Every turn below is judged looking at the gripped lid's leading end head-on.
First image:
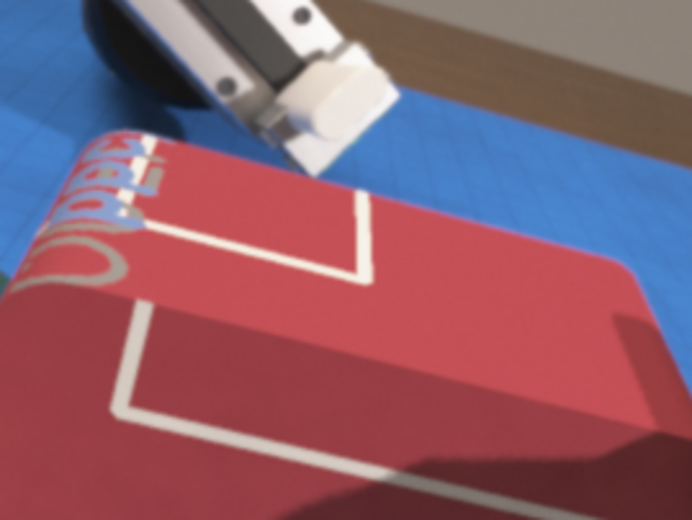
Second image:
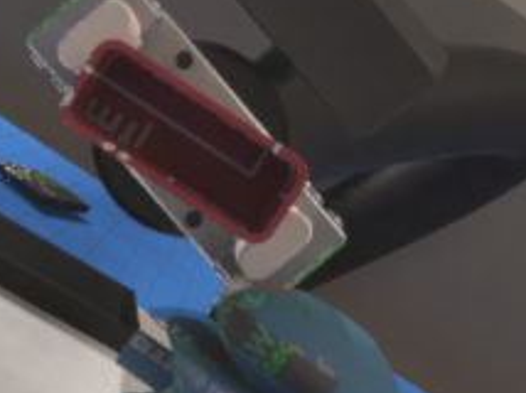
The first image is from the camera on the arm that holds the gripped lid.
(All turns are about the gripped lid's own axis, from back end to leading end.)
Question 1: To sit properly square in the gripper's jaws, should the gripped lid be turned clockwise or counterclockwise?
clockwise
